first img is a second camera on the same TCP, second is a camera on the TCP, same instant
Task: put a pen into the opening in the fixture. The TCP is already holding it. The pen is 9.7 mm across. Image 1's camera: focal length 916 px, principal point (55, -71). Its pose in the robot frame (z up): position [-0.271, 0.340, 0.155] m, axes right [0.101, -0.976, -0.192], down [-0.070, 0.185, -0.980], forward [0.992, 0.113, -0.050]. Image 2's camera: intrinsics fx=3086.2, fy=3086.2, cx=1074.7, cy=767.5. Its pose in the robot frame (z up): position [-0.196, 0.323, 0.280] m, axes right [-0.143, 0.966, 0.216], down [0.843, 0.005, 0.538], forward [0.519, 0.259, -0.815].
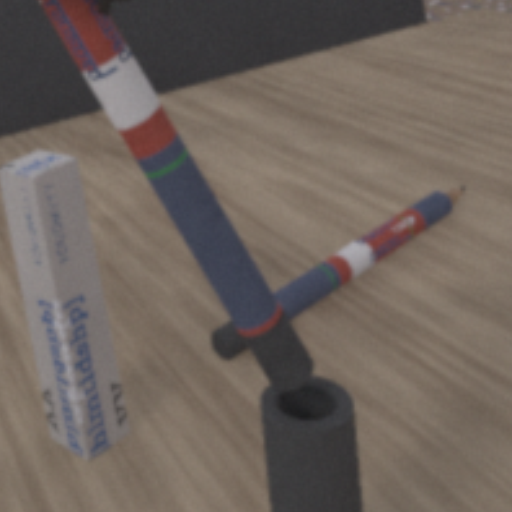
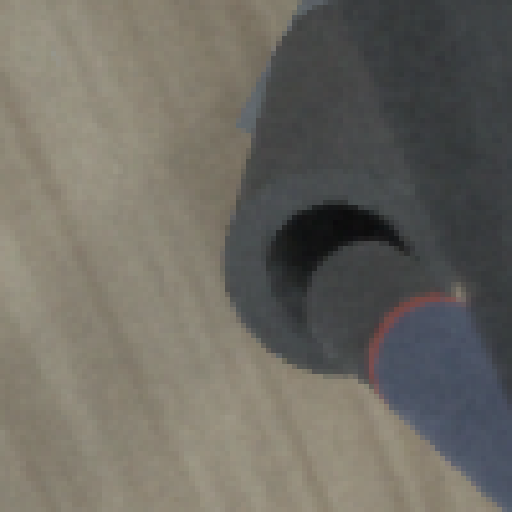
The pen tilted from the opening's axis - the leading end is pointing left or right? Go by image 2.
left

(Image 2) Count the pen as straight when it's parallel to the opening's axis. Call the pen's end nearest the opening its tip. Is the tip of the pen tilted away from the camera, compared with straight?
Yes

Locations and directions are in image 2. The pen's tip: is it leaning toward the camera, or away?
away
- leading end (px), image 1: (294, 376)
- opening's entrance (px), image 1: (306, 400)
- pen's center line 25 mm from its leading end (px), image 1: (231, 272)
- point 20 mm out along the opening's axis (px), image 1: (297, 303)
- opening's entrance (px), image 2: (339, 273)
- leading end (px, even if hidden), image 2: (360, 296)
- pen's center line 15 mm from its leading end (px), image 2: (433, 360)
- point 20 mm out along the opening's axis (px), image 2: (323, 372)
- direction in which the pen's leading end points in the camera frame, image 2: [-0.53, -0.43, 0.73]
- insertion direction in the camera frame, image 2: [-0.14, -0.50, 0.85]
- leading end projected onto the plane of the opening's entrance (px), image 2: (363, 272)
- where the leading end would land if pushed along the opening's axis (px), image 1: (296, 401)

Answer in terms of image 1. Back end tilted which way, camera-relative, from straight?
Toward the camera.

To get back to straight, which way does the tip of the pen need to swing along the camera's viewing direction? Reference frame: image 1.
Toward the camera
